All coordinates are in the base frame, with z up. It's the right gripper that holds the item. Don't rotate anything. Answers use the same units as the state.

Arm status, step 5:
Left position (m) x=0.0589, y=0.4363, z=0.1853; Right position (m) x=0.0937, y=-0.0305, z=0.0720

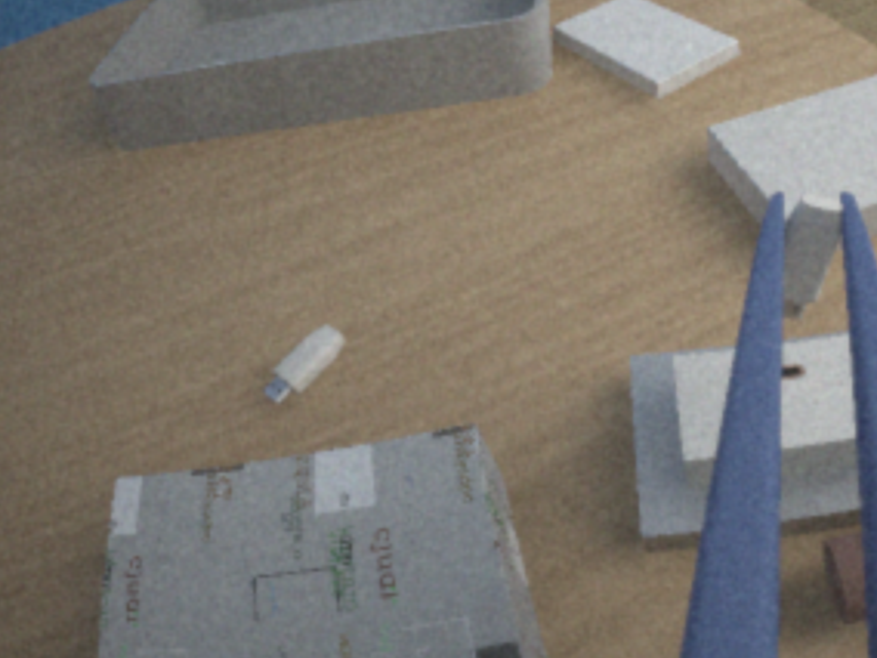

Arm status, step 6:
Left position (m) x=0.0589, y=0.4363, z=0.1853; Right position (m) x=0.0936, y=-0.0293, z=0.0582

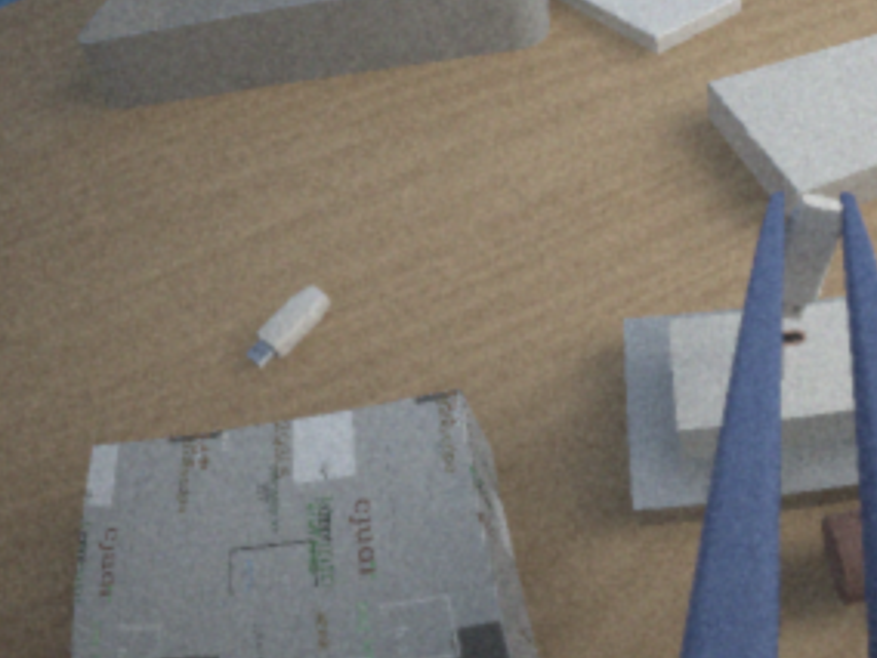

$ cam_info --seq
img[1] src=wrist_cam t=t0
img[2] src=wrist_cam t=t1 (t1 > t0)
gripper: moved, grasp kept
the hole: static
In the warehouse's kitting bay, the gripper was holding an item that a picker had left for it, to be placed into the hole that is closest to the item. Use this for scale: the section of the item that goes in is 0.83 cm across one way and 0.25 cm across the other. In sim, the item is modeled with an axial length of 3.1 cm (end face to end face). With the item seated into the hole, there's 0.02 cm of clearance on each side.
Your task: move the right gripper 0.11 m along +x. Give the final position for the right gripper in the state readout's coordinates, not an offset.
x=0.2036, y=-0.0293, z=0.0582

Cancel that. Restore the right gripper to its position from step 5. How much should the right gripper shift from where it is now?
x=0.0001, y=-0.0012, z=0.0138
